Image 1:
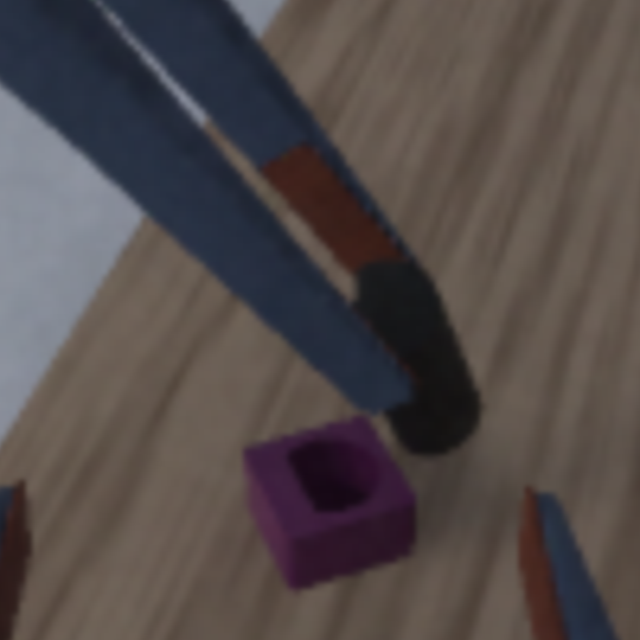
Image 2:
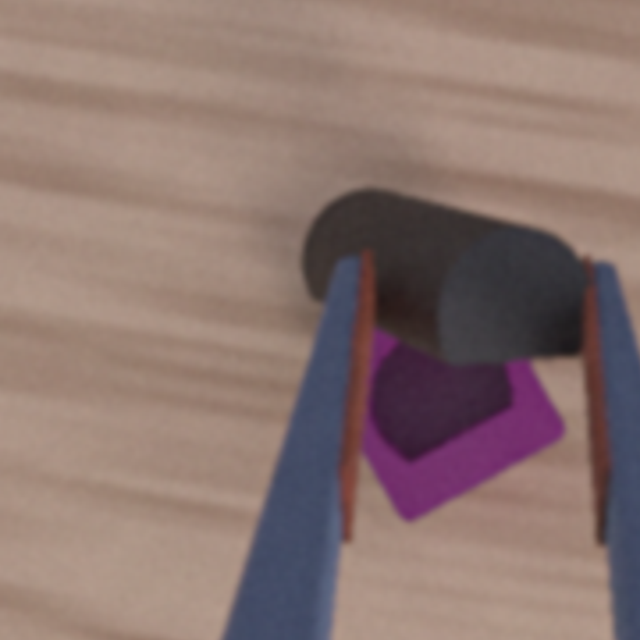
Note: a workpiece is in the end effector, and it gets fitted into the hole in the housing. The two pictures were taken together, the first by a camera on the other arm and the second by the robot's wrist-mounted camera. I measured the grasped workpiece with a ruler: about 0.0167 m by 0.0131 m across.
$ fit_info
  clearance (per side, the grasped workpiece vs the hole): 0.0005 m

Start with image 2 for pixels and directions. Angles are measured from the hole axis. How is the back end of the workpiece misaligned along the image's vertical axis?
Tilted down

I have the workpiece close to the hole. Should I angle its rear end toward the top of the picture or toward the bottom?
Top

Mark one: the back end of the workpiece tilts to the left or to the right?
right

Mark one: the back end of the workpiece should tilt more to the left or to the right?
left

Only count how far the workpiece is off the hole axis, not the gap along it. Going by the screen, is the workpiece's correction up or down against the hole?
The correction is down on the screen.

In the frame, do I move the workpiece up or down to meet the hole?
down

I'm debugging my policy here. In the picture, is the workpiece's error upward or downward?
Upward

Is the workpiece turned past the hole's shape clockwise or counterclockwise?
clockwise

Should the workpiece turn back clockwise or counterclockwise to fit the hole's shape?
counterclockwise

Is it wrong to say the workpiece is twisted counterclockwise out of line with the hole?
Yes

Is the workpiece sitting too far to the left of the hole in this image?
Yes

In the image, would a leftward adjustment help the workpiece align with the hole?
No
